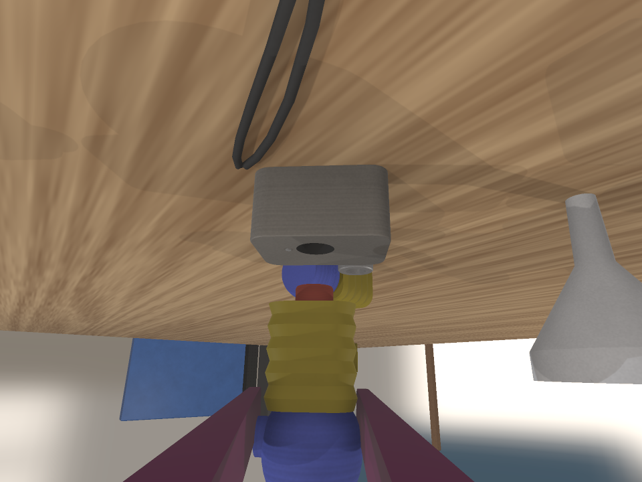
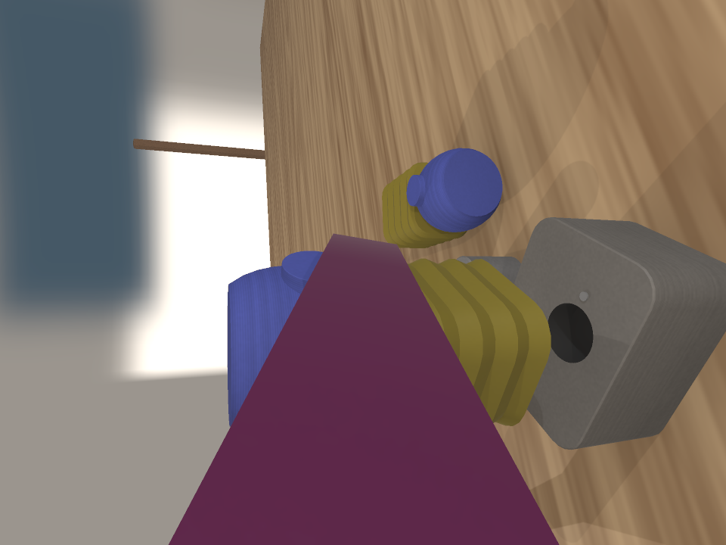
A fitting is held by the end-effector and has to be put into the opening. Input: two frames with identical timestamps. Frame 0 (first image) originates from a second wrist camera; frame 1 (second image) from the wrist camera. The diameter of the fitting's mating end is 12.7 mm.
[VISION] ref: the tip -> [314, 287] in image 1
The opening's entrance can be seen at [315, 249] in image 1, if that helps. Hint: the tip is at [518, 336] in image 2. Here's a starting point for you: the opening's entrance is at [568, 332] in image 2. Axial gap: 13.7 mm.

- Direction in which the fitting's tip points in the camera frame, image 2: [0.95, 0.00, 0.32]
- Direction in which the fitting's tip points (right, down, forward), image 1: [0.01, -0.95, 0.32]
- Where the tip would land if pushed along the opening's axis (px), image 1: [315, 248]
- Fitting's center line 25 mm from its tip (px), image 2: [411, 342]
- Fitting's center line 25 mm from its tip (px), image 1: [313, 365]
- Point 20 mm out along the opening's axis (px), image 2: [492, 337]
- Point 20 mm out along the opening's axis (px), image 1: [314, 306]
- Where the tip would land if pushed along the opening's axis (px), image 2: [569, 333]

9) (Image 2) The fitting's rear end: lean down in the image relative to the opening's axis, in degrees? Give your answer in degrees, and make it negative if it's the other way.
+0.1
